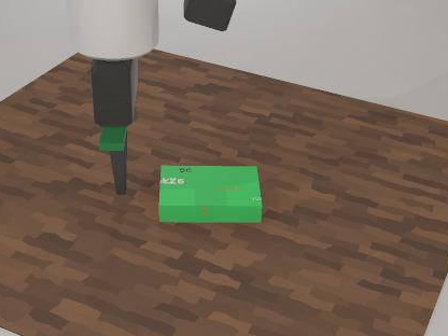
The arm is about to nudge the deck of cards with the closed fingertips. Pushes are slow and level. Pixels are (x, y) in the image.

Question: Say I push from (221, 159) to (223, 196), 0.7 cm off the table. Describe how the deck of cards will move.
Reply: It slides, and turns clockwise by about 25° (seen from above).
